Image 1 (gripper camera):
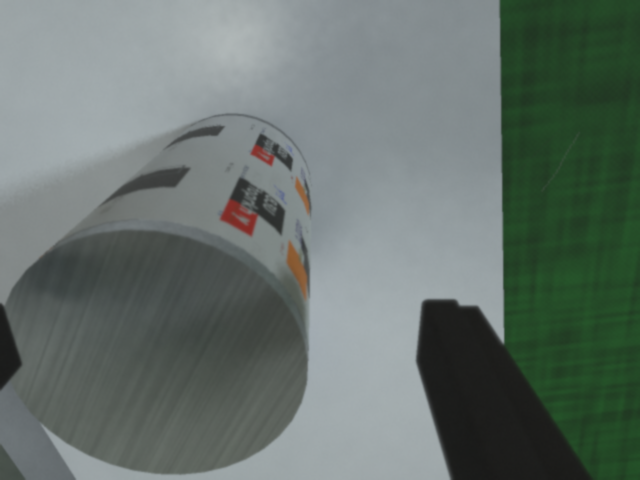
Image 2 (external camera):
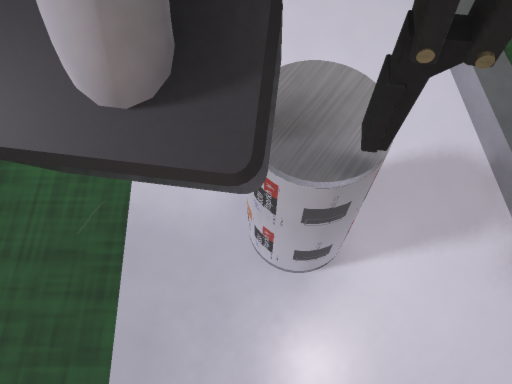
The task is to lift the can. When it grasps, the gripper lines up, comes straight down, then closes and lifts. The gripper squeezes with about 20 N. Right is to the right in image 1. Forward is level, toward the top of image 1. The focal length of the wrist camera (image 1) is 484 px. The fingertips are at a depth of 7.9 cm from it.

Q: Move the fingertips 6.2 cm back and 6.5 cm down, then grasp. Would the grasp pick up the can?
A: No.
